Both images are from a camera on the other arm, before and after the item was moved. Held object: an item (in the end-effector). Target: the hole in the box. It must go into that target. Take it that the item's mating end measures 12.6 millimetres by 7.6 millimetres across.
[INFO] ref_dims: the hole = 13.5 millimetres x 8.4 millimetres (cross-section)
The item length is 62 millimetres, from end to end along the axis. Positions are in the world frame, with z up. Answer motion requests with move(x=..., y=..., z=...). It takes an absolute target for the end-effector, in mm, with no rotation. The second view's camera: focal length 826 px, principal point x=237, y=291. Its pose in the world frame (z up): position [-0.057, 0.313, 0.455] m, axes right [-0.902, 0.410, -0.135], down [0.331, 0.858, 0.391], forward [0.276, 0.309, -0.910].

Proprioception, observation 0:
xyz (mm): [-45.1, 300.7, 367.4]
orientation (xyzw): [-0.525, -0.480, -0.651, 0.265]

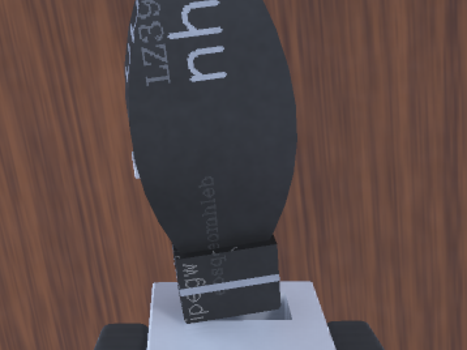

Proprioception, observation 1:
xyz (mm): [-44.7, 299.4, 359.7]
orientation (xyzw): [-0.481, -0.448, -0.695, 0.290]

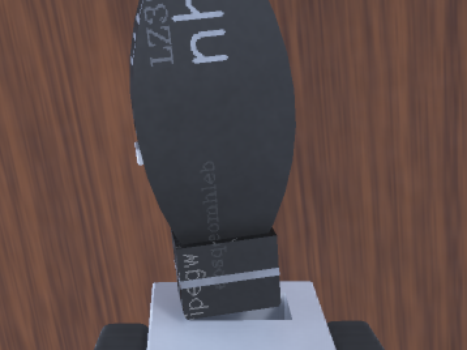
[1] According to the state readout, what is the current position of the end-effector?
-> [-44.7, 299.4, 359.7]

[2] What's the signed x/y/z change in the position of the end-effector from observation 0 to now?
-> [0.4, -1.3, -7.7]
